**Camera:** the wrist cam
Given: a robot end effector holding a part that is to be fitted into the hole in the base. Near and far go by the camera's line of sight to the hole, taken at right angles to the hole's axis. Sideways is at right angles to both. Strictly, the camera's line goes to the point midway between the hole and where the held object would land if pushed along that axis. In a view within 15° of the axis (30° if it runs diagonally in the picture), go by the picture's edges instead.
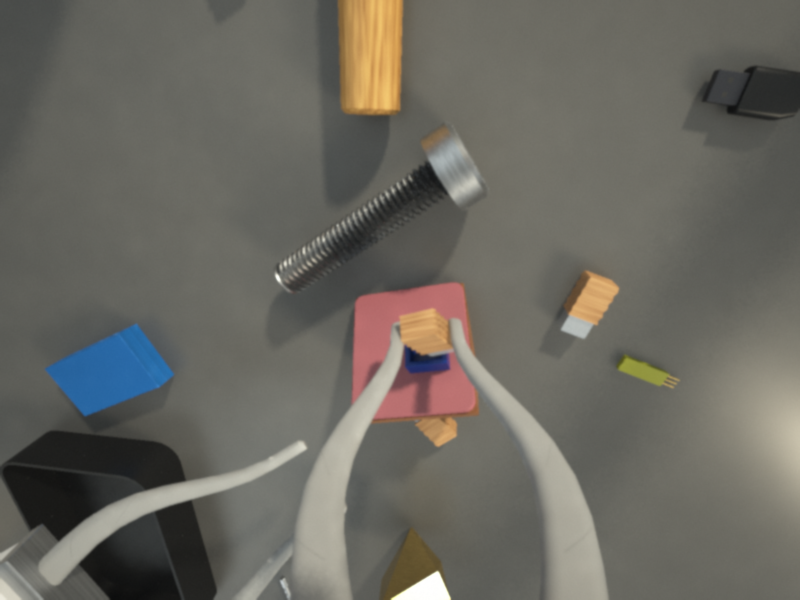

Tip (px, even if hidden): (443, 344)
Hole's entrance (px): (424, 348)
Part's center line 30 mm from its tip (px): (418, 326)
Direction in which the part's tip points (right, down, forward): [0.44, 0.34, 0.83]
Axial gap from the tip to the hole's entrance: 1.7 mm
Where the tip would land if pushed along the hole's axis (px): (444, 345)
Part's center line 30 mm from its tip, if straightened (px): (432, 319)
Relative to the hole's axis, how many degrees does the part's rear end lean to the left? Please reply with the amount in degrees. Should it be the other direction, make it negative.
12.3
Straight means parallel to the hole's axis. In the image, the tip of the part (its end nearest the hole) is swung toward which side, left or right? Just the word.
right
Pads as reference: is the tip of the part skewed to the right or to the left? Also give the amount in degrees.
Right, 21.2 degrees
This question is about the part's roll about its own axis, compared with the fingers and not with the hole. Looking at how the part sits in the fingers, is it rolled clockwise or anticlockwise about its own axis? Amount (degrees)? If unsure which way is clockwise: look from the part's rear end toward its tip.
Anticlockwise, 1.4 degrees
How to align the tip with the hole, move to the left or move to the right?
Left
